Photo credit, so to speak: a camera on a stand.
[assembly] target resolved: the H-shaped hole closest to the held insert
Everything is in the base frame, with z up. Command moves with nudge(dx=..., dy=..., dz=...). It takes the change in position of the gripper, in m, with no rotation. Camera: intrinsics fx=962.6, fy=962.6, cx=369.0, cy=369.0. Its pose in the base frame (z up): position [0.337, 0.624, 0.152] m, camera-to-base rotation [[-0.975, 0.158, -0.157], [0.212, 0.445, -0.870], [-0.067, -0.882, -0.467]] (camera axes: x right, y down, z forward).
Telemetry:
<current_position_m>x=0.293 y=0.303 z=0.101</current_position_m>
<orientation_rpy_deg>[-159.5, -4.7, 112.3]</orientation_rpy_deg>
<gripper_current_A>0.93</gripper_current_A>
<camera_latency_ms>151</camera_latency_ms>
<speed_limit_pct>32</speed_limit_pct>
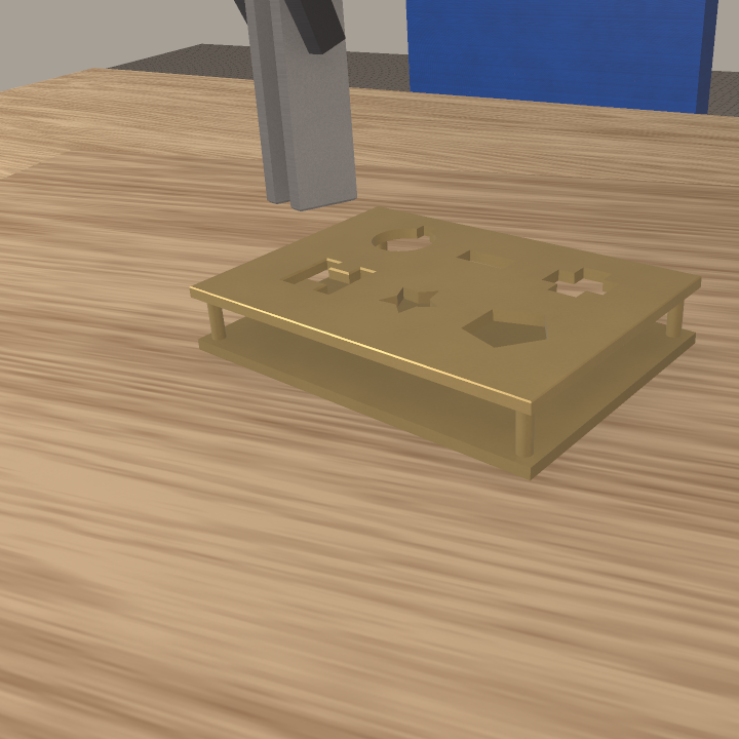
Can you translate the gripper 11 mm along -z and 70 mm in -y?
nudge(dx=0.000, dy=-0.070, dz=-0.011)

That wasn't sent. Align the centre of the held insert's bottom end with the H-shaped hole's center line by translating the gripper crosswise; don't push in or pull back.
nudge(dx=-0.002, dy=0.004, dz=0.000)
